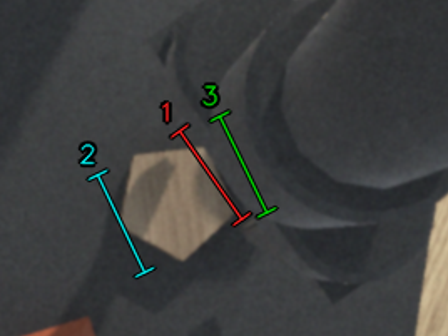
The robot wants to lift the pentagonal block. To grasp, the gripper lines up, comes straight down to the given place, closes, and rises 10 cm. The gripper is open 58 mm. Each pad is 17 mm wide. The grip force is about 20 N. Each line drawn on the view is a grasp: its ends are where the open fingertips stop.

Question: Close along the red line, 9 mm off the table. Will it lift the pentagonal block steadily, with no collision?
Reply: Yes.
